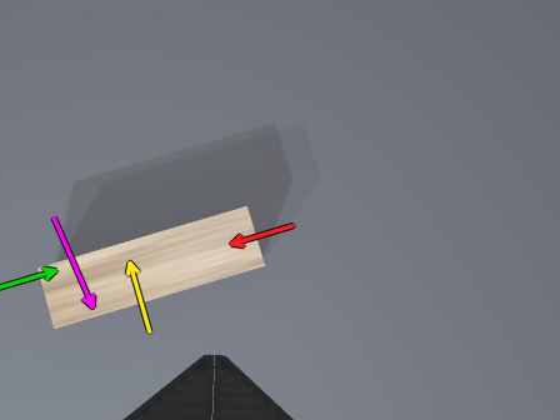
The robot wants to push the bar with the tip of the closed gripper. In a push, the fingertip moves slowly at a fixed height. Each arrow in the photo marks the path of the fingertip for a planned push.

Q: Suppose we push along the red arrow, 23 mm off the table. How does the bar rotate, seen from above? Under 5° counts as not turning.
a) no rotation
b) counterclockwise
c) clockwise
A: a
